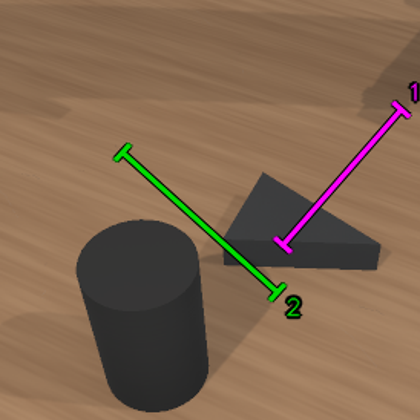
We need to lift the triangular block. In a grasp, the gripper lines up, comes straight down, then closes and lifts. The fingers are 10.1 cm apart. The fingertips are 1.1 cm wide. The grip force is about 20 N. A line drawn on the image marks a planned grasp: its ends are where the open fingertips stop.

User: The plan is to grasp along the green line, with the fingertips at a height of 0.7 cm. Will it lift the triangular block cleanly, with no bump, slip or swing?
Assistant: No
